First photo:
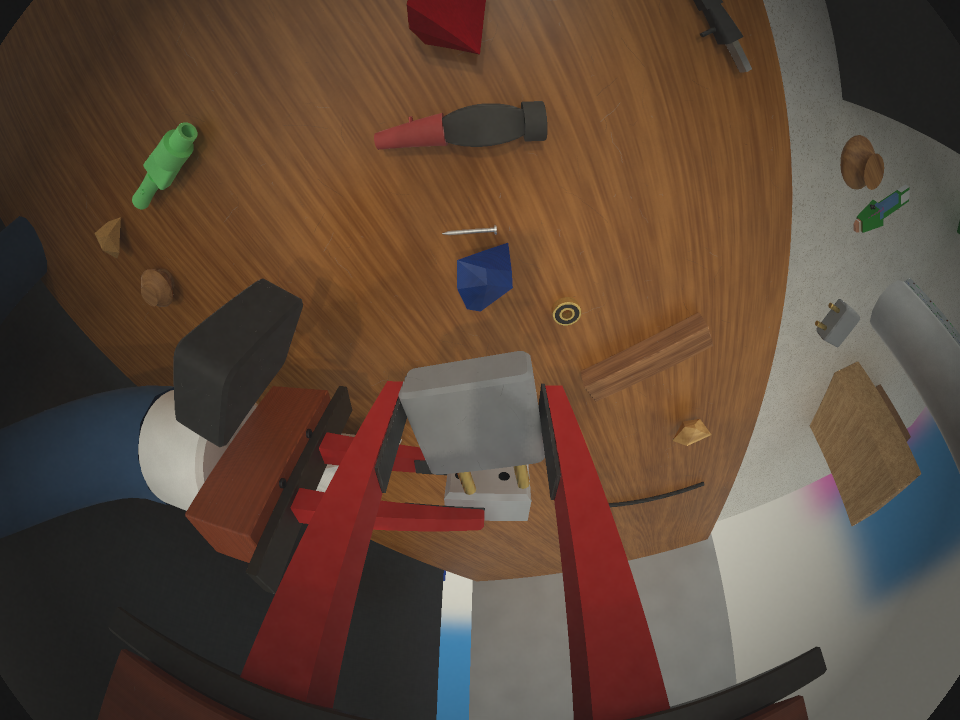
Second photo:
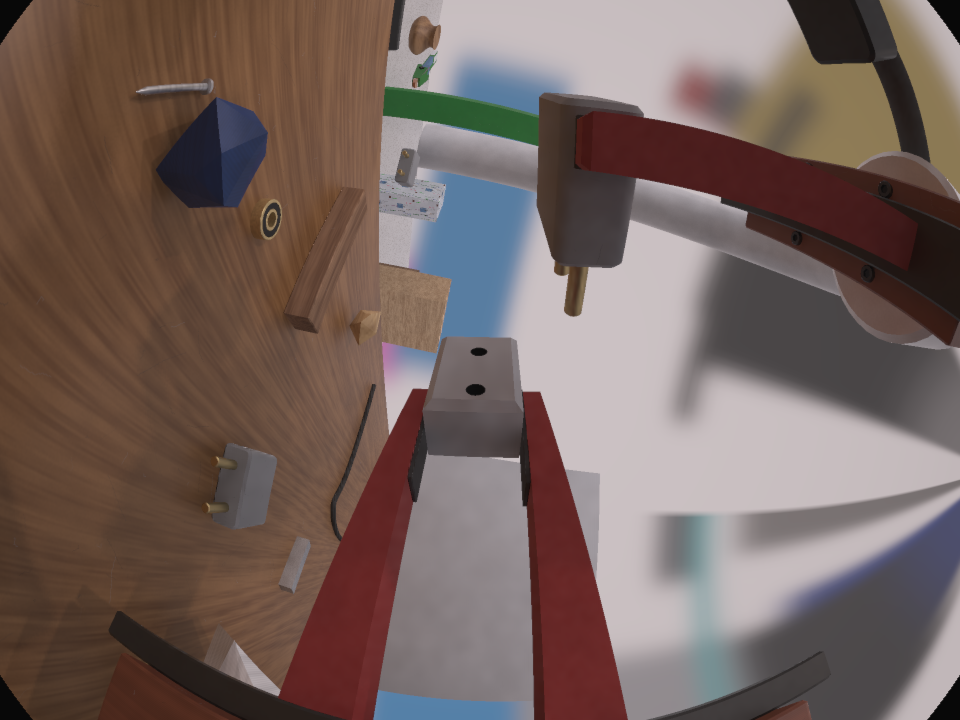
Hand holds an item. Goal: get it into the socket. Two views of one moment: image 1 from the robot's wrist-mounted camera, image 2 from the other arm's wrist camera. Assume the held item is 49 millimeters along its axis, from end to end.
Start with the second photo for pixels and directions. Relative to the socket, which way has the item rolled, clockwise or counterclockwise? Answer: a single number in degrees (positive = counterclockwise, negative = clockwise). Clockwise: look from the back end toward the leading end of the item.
0.0
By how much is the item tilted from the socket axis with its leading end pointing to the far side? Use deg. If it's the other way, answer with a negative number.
12.6
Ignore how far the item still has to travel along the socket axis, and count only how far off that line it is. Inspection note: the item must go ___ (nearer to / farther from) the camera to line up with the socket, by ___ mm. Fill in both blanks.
Nearer to, 8 mm
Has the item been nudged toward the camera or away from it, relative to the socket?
Away from it
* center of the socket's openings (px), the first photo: [482, 475]
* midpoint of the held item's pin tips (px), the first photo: [497, 488]
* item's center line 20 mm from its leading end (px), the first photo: [485, 448]
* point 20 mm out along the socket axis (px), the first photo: [482, 444]
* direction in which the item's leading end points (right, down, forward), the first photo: [0.21, 0.85, 0.48]
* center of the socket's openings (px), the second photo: [477, 369]
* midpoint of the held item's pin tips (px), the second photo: [566, 291]
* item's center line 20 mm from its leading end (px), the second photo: [574, 220]
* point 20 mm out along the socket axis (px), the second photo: [477, 301]
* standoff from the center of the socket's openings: 21 mm
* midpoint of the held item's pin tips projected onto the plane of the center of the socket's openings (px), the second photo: [558, 360]
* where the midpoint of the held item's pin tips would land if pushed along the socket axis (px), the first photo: [494, 520]
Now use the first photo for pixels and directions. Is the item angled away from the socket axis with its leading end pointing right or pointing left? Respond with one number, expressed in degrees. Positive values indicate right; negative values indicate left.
12.5
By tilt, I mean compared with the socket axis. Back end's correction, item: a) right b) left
a
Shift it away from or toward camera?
Away
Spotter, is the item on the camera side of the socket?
Yes
